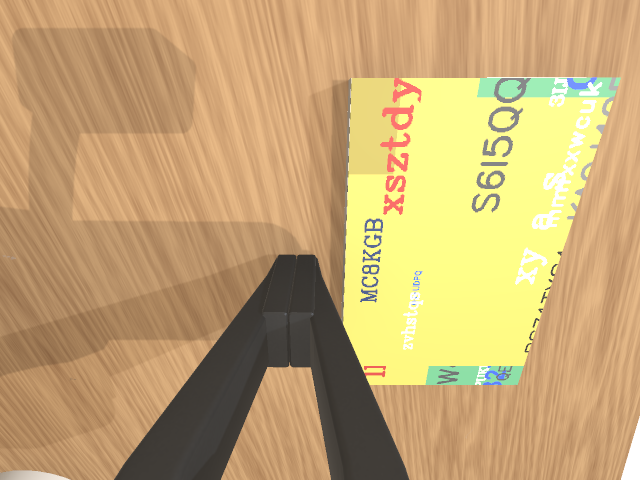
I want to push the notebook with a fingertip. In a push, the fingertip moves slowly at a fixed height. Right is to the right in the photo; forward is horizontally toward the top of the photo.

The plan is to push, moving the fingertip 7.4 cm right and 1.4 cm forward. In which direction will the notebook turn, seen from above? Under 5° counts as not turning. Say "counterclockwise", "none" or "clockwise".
none

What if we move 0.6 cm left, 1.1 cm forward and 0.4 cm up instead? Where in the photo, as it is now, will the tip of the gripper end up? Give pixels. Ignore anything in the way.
(280, 258)

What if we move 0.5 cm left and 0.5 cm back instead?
(286, 287)

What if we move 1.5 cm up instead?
(294, 295)
